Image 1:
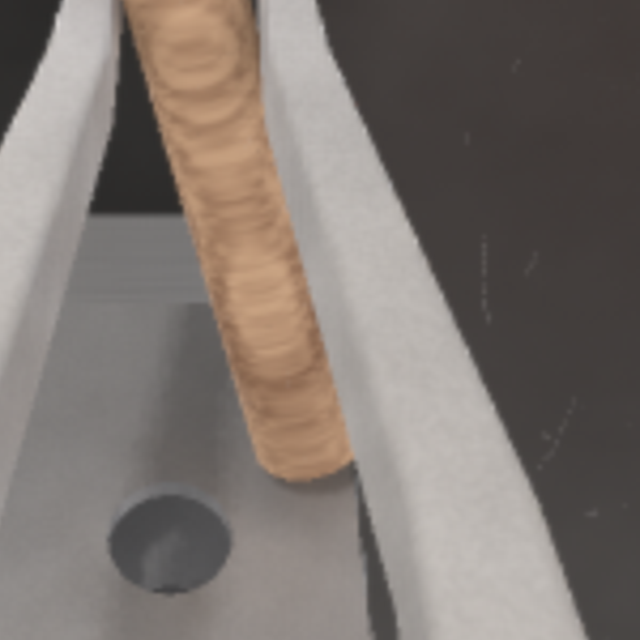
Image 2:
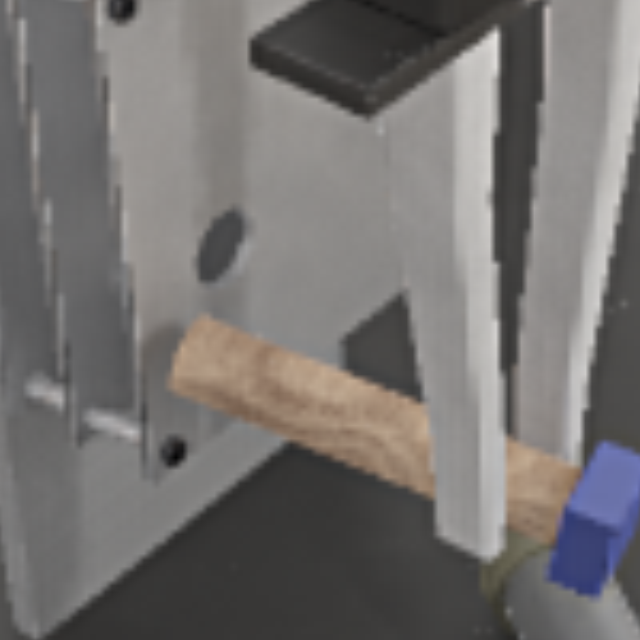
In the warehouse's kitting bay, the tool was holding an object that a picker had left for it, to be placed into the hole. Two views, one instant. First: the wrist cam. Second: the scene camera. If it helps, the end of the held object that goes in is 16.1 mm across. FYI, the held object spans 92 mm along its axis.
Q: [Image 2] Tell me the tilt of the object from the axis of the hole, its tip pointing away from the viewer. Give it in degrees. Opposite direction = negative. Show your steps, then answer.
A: If it were straight, the object would be seen about 56° from end-on
It's seen about 75° from end-on
Its tail end leans 75 - 56 = 19° away from the viewer, so its tip points toward the viewer
=> -19
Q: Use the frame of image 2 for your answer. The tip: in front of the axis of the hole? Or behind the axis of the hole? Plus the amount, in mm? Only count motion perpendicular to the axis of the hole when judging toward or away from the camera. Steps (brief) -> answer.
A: Image 2: tip at (189, 354), hole at (225, 249)
Image 1: tip at (310, 438), hole at (169, 536)
Let g be the gap along the axis, d the offset away from image 2's camera, and s the offset downward in image 2
s ≈ 21.5 mm
In image 2 it looks 1.9 mm out along the axis: 0.83 g + 0.56 d - 0.01 s = 1.9
In image 1 it looks 20.0 mm across the axis (right is positive): -0.68 d + 0.73 s = 20.0
Solving: g = 6.8 mm, d = -6.3 mm
=> 6.3 mm in front
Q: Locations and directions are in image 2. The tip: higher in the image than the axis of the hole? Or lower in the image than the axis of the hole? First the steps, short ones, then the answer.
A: Tip at (189, 354), hole at (225, 249)
Gap along the axis ≈ 6.8 mm
Pushed straight in, it lands at (162, 341)
Its miss has a component of 109.9 px toward the bottom of the picture
Scale that way ≈ 5.11 px/mm
Offset = 109.9 / 5.11 = 21.5 mm
=> Lower
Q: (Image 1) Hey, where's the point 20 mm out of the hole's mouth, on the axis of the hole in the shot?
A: (168, 434)
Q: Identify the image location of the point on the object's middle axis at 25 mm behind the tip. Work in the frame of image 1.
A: (267, 287)
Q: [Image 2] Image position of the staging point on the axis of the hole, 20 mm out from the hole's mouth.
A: (304, 284)
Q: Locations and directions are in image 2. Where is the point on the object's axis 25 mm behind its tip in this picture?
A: (307, 401)
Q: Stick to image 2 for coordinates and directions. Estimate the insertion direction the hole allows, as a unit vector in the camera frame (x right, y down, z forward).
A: [-0.84, -0.37, 0.39]
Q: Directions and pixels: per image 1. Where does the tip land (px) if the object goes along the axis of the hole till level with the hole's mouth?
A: (308, 471)
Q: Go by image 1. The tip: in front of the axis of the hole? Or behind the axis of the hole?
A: Behind
